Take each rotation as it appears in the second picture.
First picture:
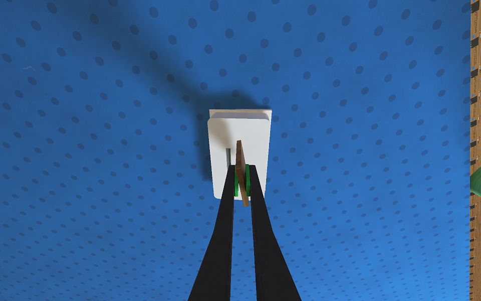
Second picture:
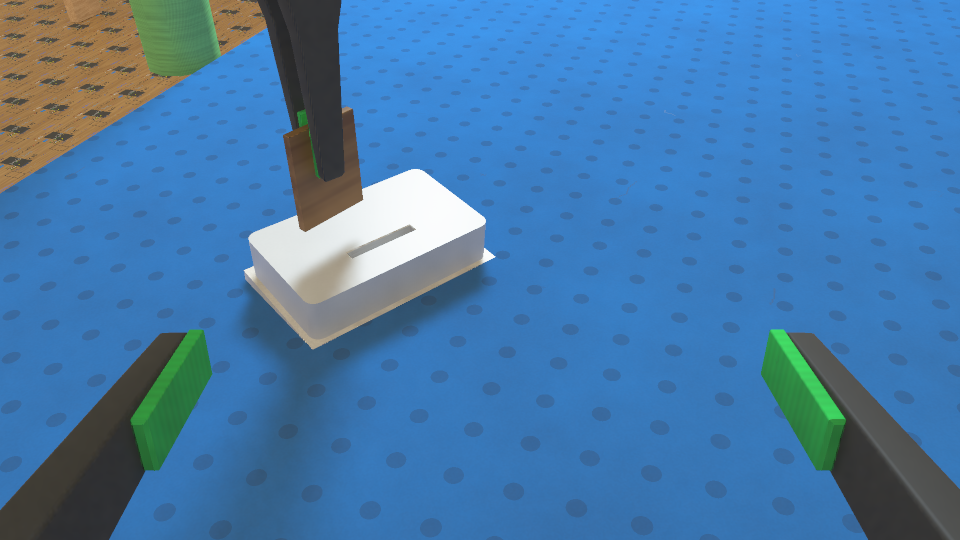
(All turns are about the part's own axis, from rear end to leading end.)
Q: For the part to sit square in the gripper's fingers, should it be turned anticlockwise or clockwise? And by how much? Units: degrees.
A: 10 degrees clockwise
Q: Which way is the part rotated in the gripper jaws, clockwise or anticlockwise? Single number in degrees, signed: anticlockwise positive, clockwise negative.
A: +10
